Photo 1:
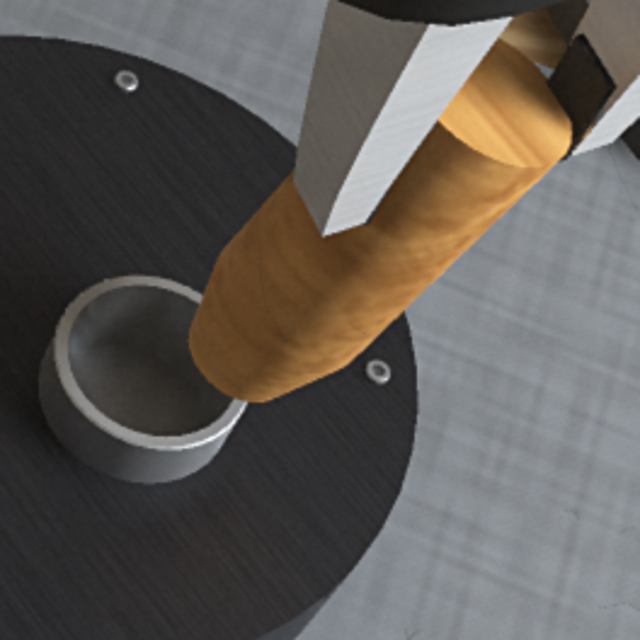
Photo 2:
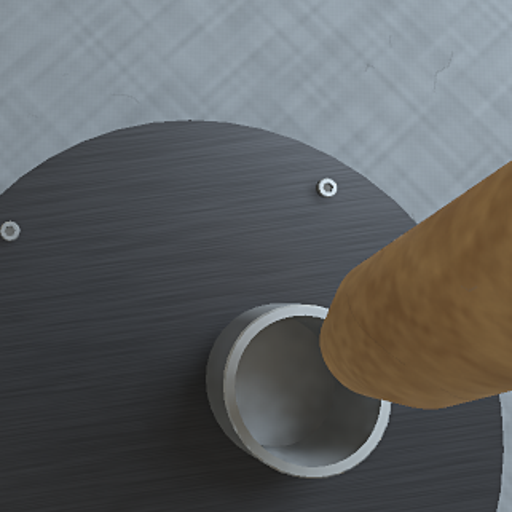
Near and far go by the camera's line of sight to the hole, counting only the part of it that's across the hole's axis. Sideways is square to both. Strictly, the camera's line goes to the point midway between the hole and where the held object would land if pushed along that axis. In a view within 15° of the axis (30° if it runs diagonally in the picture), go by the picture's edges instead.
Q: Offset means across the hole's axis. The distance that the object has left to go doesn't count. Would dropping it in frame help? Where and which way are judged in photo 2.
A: Yes
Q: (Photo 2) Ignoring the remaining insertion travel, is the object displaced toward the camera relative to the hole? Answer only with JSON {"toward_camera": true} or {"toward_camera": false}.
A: {"toward_camera": false}
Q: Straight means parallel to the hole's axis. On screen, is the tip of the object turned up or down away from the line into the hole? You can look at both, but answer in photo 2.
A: down
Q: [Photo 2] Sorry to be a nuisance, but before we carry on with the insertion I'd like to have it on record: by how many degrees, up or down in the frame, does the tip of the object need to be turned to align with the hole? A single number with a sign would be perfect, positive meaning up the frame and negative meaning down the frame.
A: +16°
